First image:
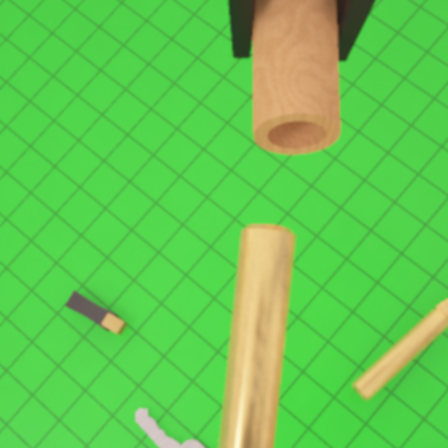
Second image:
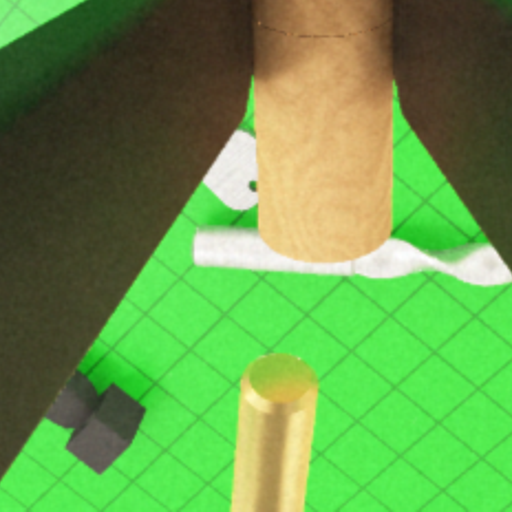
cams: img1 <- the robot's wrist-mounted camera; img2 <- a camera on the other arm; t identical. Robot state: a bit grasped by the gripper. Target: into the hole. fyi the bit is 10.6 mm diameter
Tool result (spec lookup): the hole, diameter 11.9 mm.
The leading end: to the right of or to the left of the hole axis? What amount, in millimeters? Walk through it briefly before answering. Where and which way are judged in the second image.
Leading end at x=280, y=377, hole at x=325, y=225
Gap along the axis ≈ 21.1 mm
Pushed straight in, it lands at x=276, y=243
Its miss has a component of 48.8 px to the left
Scale that way ≈ 7.62 px/mm
Offset = 48.8 / 7.62 = 6.4 mm
Final answer: 6.4 mm left

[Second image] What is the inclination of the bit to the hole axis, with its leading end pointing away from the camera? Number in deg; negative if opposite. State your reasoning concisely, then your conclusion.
Leading end at x=280, y=377
20 mm back along its center line: x=270, y=475
If it were straight, that would be at x=283, y=493
The difference has a component of 17.0 px further from the camera
At about 5.35 px/mm, that's 17.0 / 5.35 = 3.2 mm
Its back end leans asin(3.2 / 20) = 9° that way, so its leading end points nearer to the camera
Final answer: -9

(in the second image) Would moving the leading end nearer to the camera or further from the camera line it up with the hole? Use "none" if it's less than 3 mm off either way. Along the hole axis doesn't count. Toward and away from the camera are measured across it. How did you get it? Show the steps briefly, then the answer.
The second image: leading end at x=280, y=377, hole at x=325, y=225
The first image: leading end at x=269, y=228, hole at x=296, y=135
Let g be the gap along the axis, d the offset away from the second image's camera, and s the offset to the right in the second image
s ≈ -6.4 mm
In the second image it looks 20.0 mm out along the axis: 0.85 g - 0.53 d - 0.01 s = 20.0
In the first image it looks 16.6 mm out along the axis: 0.89 g + 0.44 d + 0.08 s = 16.6
Solving: g = 21.1 mm, d = -3.8 mm
Final answer: further
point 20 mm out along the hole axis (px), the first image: x=298, y=229
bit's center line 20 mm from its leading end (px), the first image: x=258, y=332
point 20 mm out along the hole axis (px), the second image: x=326, y=351
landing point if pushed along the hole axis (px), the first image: x=267, y=125

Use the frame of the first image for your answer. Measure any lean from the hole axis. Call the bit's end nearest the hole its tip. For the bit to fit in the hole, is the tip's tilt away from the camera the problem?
No

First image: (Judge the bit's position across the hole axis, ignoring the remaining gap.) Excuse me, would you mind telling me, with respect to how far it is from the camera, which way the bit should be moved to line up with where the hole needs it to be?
Farther from the camera
